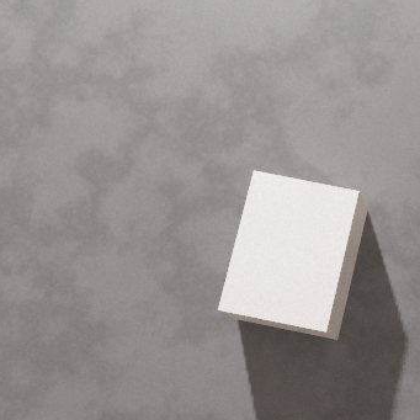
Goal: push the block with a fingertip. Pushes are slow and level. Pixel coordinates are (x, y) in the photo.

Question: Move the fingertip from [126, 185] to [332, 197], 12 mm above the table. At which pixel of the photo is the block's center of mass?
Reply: [296, 257]

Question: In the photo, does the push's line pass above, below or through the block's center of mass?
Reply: Above it

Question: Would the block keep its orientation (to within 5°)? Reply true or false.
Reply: false
